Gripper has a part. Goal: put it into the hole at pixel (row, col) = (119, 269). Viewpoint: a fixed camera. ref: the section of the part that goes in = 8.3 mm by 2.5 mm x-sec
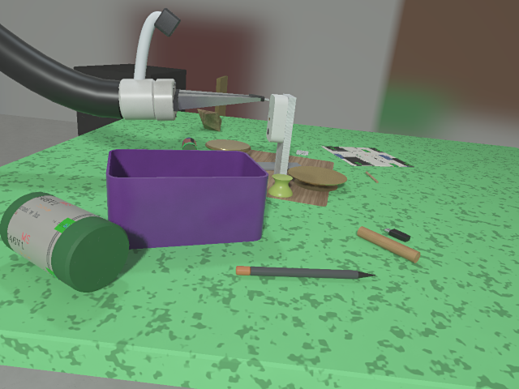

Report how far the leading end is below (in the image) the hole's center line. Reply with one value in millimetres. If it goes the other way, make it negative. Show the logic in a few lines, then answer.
Leading end at (268, 99), hole at (269, 119)
Gap along the axis ≈ 7.3 mm
Pushed straight in, it lands at (273, 100)
Its miss has a component of 19.0 px up in the image
Scale that way ≈ 0.71 px/mm
Offset = 19.0 / 0.71 = 26.8 mm
So: -26.8
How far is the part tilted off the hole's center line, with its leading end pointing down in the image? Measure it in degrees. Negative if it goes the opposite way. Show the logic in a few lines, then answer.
Leading end at (268, 99)
20 mm back along its center line: (255, 97)
If it were straight, that would be at (254, 98)
The difference has a component of 1.4 px up in the image
At about 0.74 px/mm, that's 1.4 / 0.74 = 1.9 mm
Its back end leans asin(1.9 / 20) = 5° that way, so its leading end points down in the image
So: 5
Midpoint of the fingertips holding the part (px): (259, 98)
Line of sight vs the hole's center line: 80°
